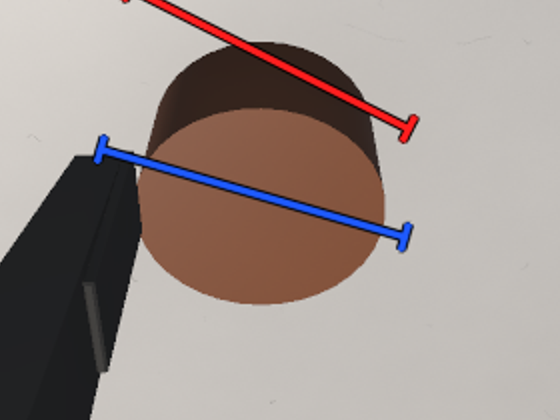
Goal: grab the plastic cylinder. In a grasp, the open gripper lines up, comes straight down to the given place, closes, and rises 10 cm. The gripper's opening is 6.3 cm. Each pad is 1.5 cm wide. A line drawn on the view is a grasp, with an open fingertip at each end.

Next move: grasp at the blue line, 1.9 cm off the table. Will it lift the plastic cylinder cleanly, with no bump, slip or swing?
Yes
